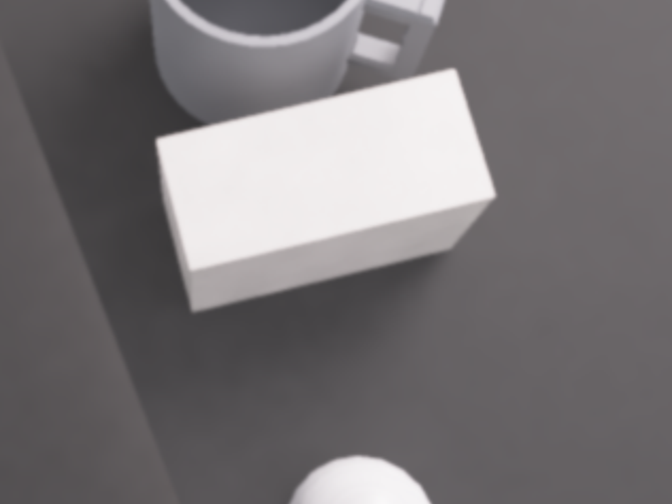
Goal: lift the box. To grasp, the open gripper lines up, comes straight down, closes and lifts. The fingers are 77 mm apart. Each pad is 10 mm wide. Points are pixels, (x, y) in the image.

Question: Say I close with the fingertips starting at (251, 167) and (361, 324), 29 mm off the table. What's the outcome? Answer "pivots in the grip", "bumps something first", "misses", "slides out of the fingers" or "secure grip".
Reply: bumps something first
